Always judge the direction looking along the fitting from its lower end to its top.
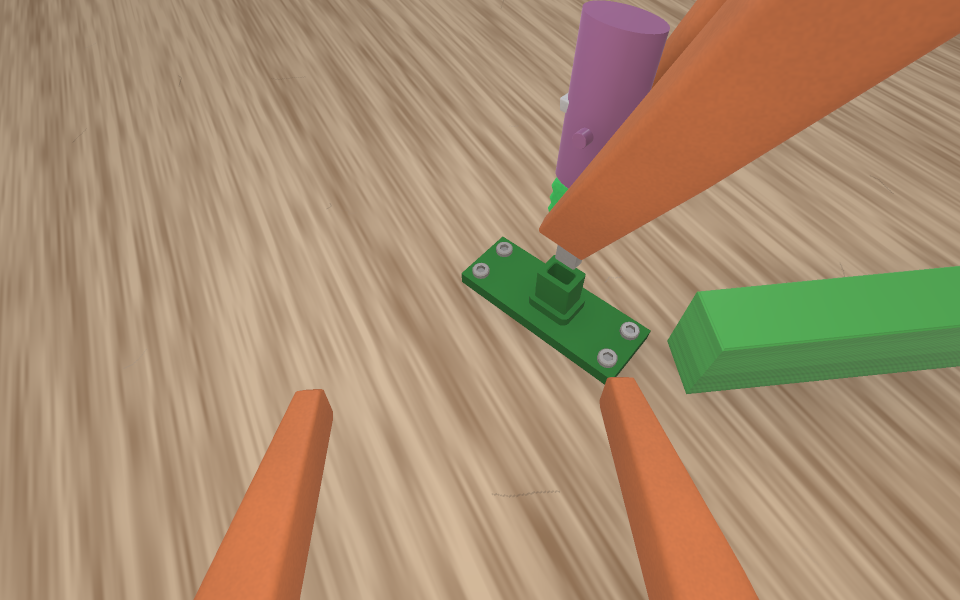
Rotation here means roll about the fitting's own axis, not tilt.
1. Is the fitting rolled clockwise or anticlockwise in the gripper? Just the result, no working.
anticlockwise

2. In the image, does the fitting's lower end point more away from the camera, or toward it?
away
